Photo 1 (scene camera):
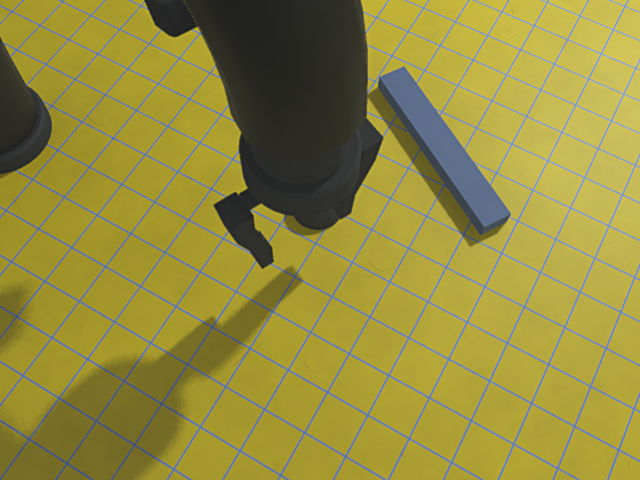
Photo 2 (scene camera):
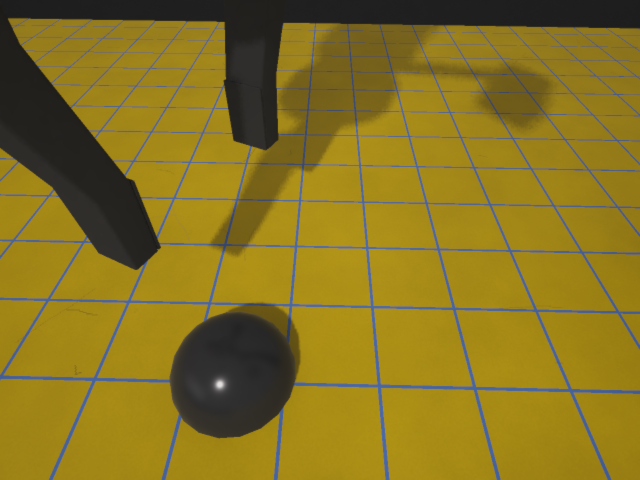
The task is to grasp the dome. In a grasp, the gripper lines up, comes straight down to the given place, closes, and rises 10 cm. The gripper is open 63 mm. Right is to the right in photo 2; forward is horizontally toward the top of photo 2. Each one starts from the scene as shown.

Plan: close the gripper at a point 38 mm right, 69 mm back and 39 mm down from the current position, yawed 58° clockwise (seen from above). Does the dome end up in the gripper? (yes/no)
no

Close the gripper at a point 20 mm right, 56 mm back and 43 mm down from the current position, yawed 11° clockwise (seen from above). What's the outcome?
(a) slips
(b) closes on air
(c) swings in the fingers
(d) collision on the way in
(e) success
e

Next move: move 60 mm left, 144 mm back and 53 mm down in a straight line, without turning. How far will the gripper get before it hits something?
About 110 mm
